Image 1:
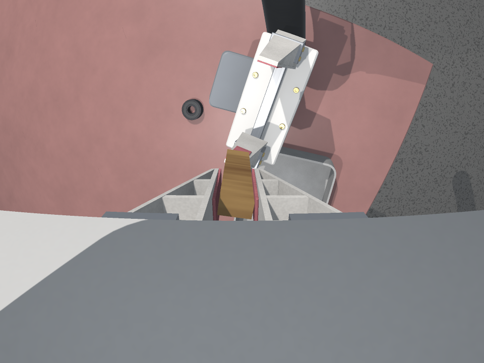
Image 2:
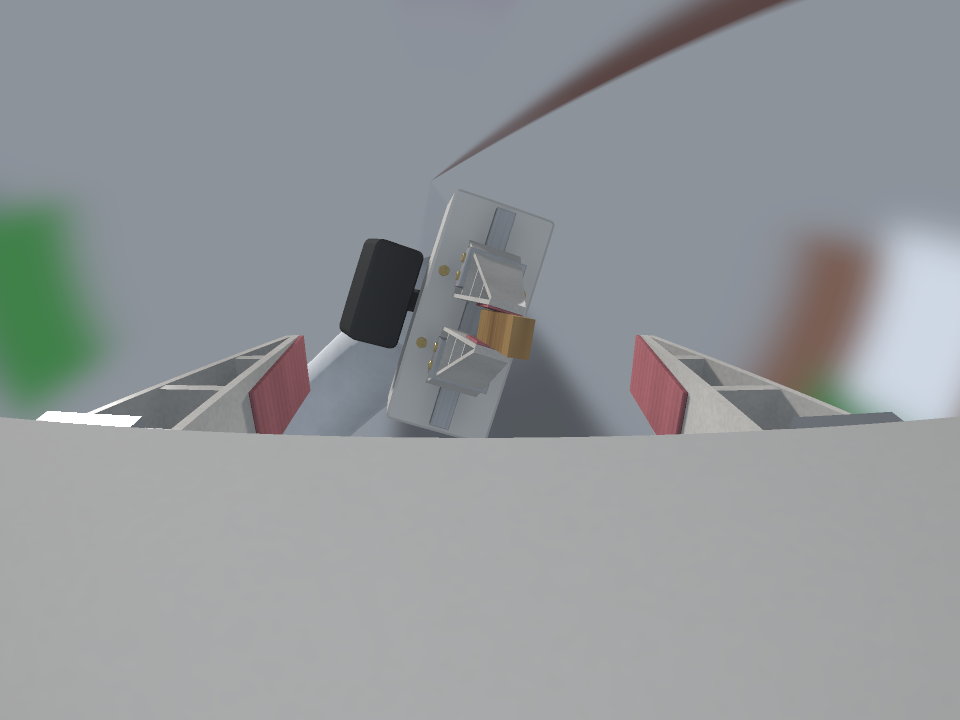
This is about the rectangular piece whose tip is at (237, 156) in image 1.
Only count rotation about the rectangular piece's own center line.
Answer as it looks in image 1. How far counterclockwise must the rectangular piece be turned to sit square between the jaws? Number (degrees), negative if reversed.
8
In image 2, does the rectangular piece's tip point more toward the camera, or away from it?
Toward
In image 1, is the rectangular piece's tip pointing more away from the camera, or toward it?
Away
